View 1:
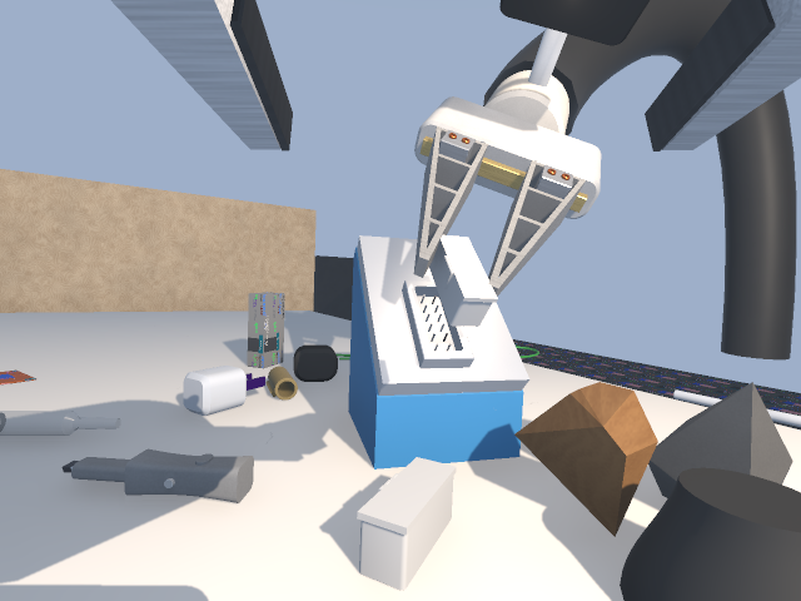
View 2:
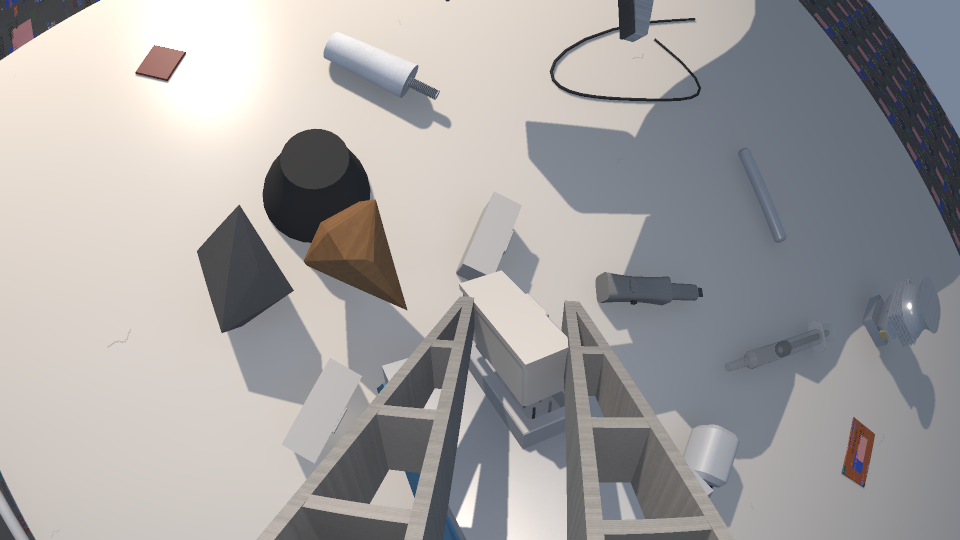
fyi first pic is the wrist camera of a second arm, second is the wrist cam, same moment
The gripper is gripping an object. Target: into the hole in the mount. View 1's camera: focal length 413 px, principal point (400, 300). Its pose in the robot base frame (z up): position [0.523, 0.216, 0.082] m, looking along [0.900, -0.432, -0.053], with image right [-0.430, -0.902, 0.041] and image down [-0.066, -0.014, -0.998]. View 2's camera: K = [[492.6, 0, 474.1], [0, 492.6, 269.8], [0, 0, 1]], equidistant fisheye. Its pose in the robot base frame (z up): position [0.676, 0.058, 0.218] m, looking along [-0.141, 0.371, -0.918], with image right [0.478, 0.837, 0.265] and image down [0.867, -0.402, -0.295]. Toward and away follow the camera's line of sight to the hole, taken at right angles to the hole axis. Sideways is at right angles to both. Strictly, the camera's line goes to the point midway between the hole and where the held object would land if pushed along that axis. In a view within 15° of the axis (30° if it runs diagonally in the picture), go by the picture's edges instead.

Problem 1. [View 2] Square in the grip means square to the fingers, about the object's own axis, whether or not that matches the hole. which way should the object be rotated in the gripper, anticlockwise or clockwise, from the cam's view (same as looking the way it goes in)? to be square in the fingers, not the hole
clockwise
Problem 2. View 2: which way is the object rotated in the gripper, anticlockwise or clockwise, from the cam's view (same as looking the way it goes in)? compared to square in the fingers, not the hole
anticlockwise
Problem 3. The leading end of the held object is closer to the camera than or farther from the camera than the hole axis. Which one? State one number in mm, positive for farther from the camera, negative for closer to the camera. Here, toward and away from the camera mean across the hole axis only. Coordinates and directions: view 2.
-5.4
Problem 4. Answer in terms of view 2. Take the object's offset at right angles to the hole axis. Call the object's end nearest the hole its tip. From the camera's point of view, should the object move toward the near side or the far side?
Toward the far side.
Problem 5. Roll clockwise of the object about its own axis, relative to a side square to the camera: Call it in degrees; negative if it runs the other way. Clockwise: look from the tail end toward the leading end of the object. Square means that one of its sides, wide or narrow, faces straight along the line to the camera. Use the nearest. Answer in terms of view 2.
-29
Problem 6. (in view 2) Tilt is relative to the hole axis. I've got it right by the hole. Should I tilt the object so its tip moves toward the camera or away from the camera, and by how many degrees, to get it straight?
Tip toward the camera, 2°
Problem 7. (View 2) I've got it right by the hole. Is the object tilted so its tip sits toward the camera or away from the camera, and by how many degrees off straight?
Tip away from the camera, 2°
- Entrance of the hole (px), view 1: (437, 316)
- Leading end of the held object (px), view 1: (452, 294)
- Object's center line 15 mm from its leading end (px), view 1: (464, 269)
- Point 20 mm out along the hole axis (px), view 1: (450, 286)
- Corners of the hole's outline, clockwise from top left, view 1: (414, 285), (442, 287), (463, 350), (431, 351)
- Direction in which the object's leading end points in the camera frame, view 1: [-0.24, 0.70, 0.68]
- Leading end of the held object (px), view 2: (512, 357)
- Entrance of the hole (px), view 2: (519, 372)
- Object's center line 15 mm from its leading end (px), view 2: (512, 320)
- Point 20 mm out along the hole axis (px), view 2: (521, 325)
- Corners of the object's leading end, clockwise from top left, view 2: (464, 328), (502, 315), (567, 389), (523, 408)
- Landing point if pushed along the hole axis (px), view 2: (511, 383)
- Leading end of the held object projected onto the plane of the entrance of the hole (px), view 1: (445, 311)
